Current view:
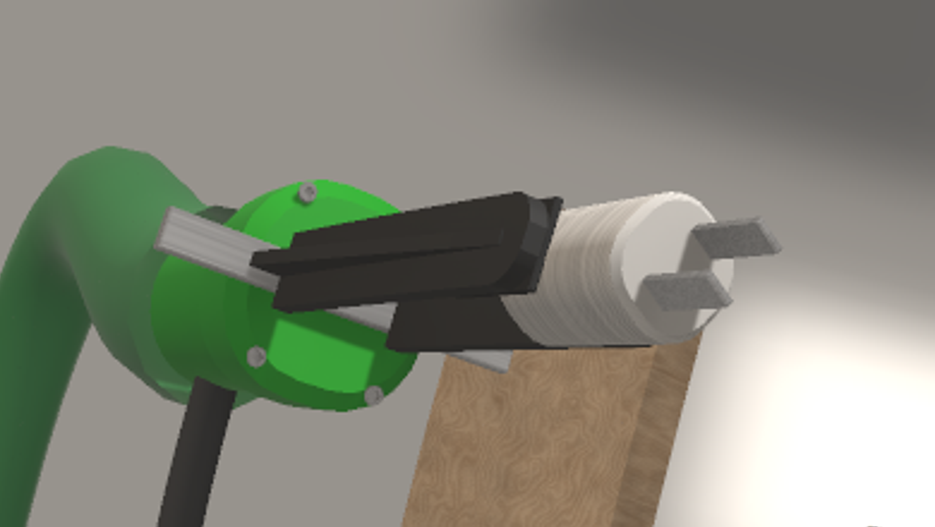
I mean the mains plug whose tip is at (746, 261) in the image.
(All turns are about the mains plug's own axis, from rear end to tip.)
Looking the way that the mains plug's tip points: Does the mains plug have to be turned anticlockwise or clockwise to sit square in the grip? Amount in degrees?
30° clockwise

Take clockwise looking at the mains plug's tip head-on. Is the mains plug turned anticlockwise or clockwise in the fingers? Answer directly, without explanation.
Clockwise

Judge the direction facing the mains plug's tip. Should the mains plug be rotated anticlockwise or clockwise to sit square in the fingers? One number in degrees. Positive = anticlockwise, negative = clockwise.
30

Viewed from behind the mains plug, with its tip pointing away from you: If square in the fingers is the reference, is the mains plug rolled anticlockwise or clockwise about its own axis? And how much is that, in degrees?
30° anticlockwise
